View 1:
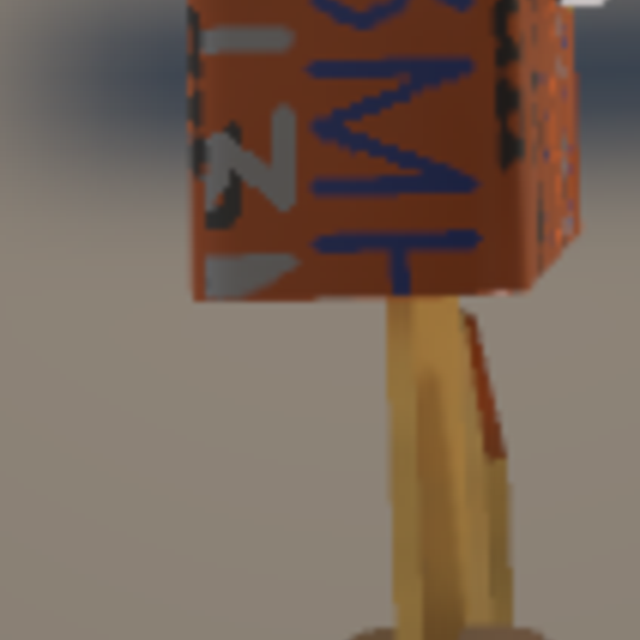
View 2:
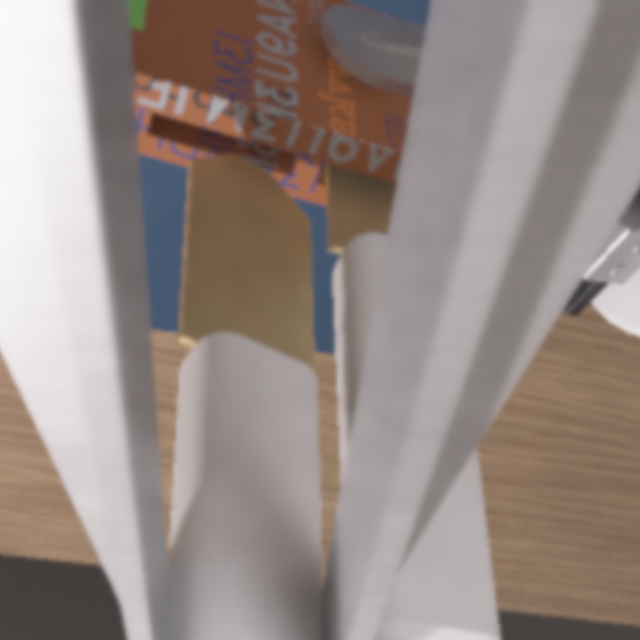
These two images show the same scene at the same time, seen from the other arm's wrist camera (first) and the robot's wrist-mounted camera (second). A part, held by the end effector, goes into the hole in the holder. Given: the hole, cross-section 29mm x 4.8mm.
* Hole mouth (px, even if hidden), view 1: (474, 245)
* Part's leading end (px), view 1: (461, 311)
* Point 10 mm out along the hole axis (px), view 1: (479, 394)
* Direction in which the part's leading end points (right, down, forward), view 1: [-0.03, -0.99, 0.13]
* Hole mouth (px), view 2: (224, 145)
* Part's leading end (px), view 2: (251, 164)
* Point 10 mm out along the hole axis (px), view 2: (222, 180)
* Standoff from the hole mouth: 4.1 mm
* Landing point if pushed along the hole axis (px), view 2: (252, 150)
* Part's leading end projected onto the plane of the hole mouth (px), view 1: (459, 249)

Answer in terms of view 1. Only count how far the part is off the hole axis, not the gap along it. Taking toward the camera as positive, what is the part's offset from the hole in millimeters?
5.3 mm

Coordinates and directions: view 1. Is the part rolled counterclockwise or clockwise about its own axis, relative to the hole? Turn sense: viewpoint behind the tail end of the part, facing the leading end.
Clockwise

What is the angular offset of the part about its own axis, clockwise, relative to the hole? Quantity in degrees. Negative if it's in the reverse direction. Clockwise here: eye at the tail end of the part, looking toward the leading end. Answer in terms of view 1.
13
